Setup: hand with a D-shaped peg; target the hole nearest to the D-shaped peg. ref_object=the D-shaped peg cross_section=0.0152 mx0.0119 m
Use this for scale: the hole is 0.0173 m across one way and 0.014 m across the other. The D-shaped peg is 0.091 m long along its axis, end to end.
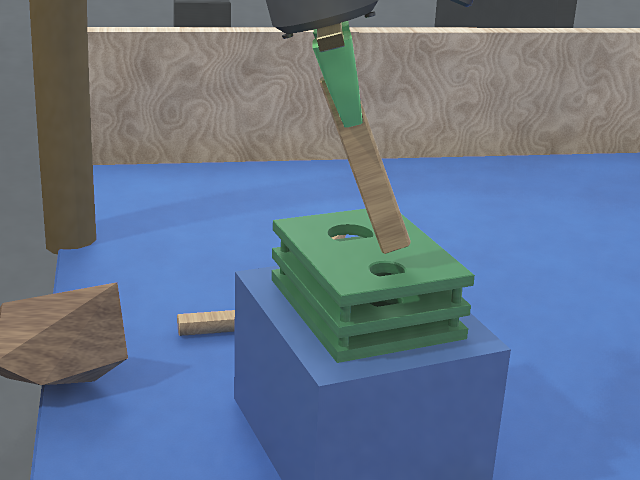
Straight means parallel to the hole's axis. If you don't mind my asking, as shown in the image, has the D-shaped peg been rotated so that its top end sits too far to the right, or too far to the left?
Its top end sits 22° too far to the left.

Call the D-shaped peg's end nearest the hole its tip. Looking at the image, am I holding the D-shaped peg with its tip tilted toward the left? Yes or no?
No

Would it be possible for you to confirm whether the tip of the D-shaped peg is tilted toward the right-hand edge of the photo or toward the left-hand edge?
It is tilted toward the right-hand edge.

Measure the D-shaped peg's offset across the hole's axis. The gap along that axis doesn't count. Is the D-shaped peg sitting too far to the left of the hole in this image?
No

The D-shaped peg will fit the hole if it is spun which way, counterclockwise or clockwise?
counterclockwise

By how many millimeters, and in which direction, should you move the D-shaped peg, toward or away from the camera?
4.9 mm toward the camera

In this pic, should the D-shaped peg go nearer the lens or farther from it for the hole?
Nearer

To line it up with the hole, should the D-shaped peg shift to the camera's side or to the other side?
the camera's side
